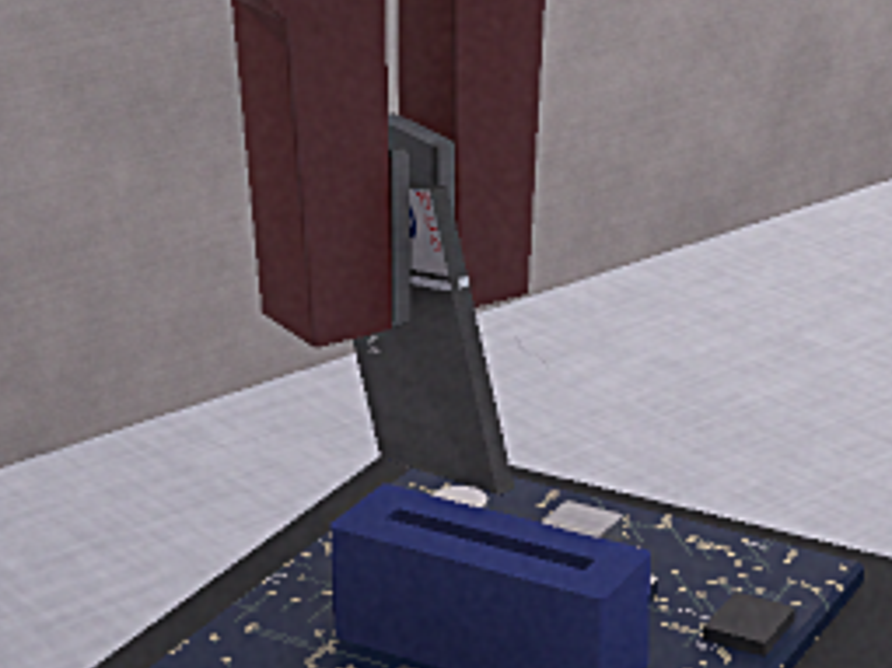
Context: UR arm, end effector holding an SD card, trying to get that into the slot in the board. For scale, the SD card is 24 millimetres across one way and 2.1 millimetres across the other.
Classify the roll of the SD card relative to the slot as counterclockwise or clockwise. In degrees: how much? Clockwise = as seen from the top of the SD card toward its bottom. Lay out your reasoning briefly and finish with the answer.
Across its bottom, its midline runs from (436, 477) to (453, 470)
Matched to the slot, that would run from (440, 477) to (450, 469)
So it's rolled about 27° clockwise
Answer: Clockwise, 27°
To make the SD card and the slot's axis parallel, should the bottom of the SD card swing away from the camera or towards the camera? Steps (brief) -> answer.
If it were straight, the SD card would be seen about 63° from end-on
It's seen about 72° from end-on
Its top leans 72 - 63 = 9° away from the camera, so its bottom points towards the camera
Answer: Away
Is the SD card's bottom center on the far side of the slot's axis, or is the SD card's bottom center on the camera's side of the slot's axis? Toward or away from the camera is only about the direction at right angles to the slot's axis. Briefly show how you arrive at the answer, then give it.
Bottom at (445, 473), slot at (488, 538)
Gap along the axis ≈ 9.9 mm
Pushed straight in, it lands at (446, 557)
Its miss has a component of 18.2 px towards the camera
Scale that way ≈ 4.46 px/mm
Offset = 18.2 / 4.46 = 4.1 mm
Answer: Camera's side
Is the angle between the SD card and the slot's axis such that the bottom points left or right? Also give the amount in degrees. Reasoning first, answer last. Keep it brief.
Bottom at (445, 473)
10 mm back along its center line: (424, 384)
If it were straight, that would be at (444, 386)
The difference has a component of 19.7 px left
At about 9.66 px/mm, that's 19.7 / 9.66 = 2.0 mm
Its top leans asin(2.0 / 10) = 12° that way, so its bottom points right
Answer: Right, 12°
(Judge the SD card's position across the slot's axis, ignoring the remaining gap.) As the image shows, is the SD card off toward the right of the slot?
No
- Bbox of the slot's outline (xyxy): [385, 508, 595, 570]
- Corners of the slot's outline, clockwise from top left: (385, 518), (397, 508), (595, 559), (584, 570)
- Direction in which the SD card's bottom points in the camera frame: [0.20, 0.95, 0.24]
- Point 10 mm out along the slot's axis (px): (488, 455)
